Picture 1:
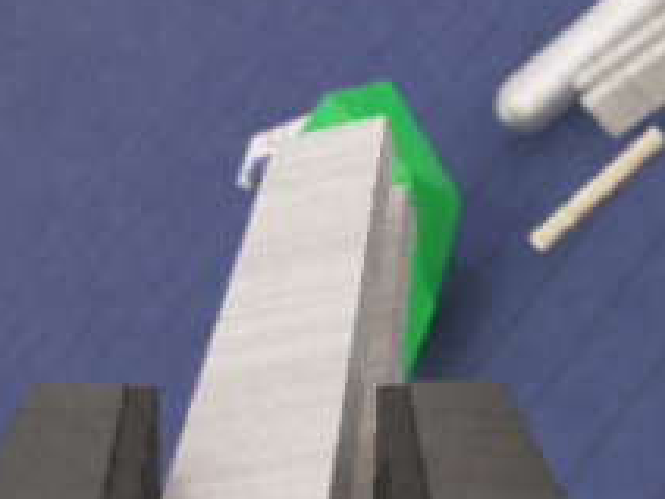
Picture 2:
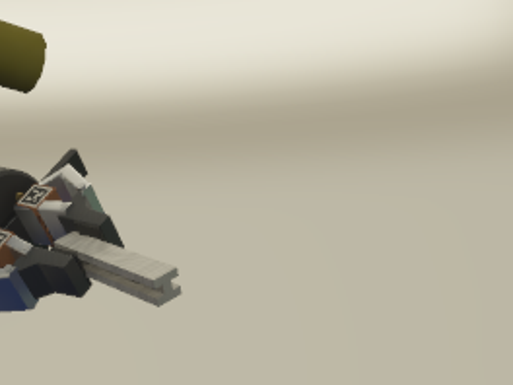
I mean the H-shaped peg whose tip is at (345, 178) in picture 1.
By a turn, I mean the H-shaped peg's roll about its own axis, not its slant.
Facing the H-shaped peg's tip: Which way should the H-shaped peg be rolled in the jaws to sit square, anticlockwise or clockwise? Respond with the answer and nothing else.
anticlockwise

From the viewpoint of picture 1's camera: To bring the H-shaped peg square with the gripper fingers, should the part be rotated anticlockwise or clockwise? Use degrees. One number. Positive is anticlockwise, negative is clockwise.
-18

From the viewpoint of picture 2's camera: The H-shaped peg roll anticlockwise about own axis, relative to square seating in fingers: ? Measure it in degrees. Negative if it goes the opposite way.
-18

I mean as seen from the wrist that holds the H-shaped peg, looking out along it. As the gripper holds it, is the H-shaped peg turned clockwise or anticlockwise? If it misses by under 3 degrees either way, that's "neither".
anticlockwise

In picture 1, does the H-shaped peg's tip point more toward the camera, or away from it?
away
